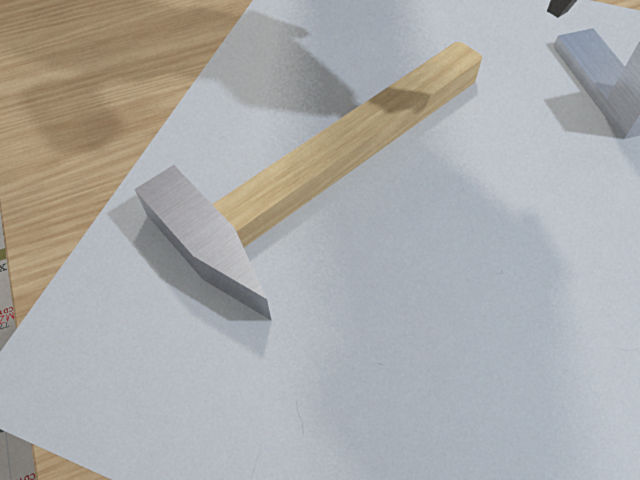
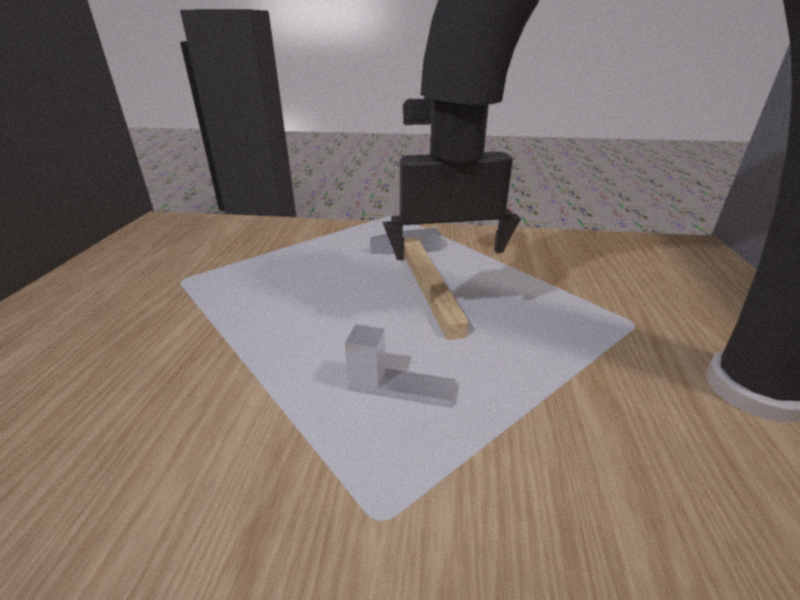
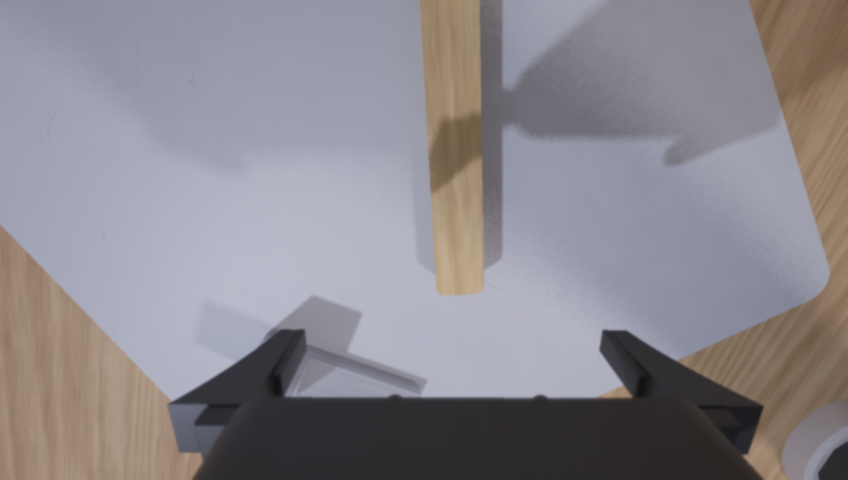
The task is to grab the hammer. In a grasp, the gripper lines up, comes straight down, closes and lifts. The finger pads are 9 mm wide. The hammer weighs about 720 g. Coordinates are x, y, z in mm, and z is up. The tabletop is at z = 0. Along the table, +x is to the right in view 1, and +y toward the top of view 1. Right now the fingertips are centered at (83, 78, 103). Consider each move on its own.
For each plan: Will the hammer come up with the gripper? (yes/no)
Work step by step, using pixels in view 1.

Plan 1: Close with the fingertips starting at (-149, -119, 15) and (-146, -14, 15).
Open fingertips: (102, 315) and (139, 173)
Their height above the table: 15 mm
Way in: clear.
Between the pads: nothing. They close 2 mm to the side of it.
Answer: no

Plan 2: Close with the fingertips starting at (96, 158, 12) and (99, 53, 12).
Open fingertips: (461, 11) and (484, 102)
Their height above the table: 12 mm
Way in: clear.
The fingers overlap it by 10 mm from their tips.
They only catch its edge, so the first finger pushes it aside.
Answer: no
